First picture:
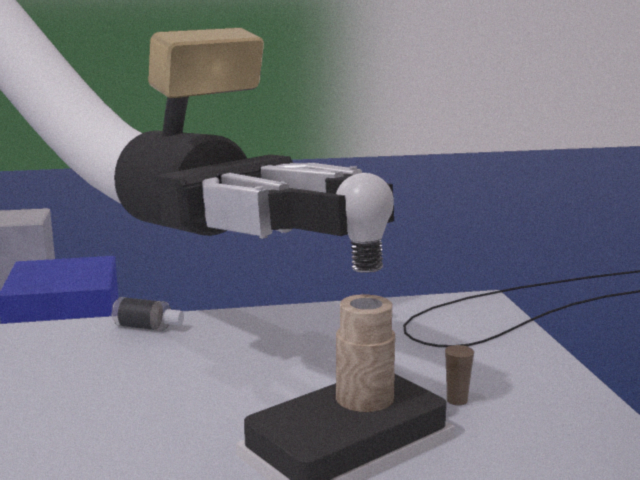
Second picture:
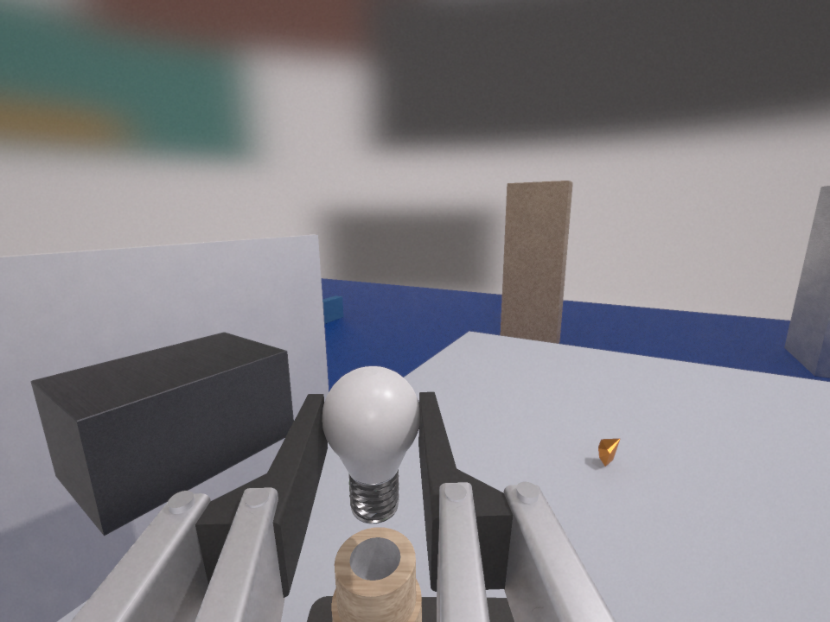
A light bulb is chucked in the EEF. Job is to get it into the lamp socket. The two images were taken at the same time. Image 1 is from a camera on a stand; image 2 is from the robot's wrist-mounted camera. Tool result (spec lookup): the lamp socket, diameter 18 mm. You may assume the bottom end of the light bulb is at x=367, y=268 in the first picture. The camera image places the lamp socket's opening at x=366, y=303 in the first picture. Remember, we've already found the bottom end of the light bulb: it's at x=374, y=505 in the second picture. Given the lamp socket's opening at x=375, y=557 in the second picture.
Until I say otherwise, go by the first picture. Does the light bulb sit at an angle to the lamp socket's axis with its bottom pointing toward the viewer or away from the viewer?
toward
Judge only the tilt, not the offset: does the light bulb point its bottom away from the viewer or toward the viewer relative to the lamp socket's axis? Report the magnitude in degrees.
toward, 3°
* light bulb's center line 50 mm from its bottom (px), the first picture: x=362, y=176
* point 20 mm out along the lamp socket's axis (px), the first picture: x=366, y=268
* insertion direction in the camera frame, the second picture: [0.01, 0.97, 0.24]
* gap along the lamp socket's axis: 20.7 mm
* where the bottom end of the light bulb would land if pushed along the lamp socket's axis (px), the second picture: x=376, y=554
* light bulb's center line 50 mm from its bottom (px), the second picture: x=370, y=376
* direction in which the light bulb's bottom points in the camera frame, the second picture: [-0.01, 0.95, 0.32]
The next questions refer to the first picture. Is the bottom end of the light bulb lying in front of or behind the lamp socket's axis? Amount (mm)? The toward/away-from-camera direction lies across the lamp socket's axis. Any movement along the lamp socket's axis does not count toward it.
in front, 1.2 mm
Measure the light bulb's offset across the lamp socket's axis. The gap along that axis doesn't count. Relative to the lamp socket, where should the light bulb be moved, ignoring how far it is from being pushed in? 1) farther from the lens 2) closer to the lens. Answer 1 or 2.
1
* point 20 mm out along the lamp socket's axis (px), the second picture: x=373, y=509
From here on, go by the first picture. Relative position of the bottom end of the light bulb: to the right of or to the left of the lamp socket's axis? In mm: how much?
right, 0.6 mm
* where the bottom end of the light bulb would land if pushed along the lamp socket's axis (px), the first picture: x=367, y=304
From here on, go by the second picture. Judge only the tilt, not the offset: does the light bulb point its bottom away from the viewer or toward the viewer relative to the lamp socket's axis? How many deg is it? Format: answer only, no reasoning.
away, 5°
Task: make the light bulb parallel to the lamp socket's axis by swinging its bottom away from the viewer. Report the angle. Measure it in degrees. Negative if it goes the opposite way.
-5
